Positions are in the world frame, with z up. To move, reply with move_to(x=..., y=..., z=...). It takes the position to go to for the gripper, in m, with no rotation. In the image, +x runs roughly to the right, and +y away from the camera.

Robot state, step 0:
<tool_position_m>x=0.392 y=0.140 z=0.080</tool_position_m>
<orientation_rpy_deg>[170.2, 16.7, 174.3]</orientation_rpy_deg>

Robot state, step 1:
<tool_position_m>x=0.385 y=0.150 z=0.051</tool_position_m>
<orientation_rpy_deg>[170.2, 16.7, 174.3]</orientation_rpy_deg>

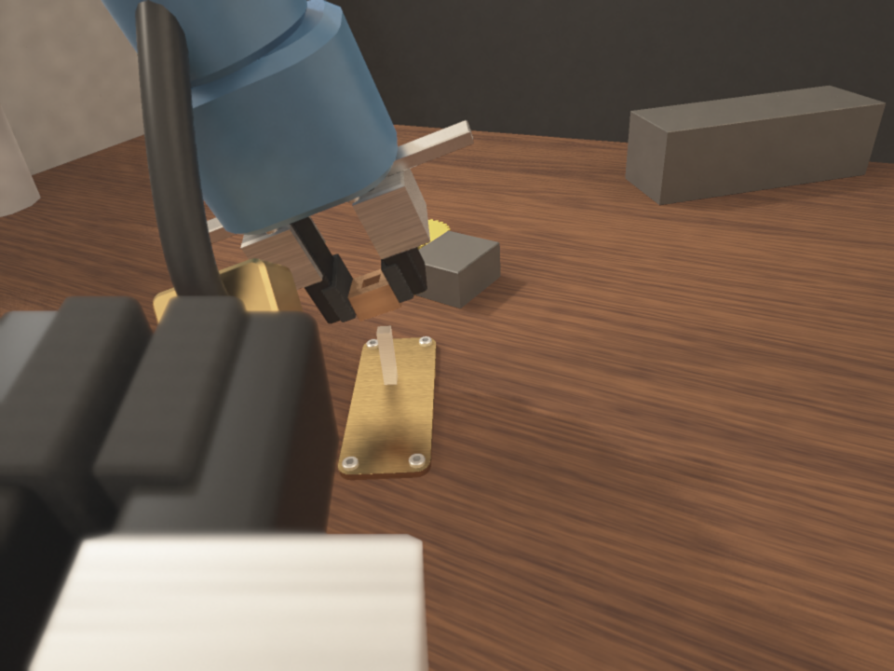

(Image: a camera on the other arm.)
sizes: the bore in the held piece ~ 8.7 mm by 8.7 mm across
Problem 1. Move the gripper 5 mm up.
move_to(x=0.385, y=0.150, z=0.056)

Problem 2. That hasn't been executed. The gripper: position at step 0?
x=0.392 y=0.140 z=0.080

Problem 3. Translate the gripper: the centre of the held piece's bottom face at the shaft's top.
move_to(x=0.384, y=0.147, z=0.039)
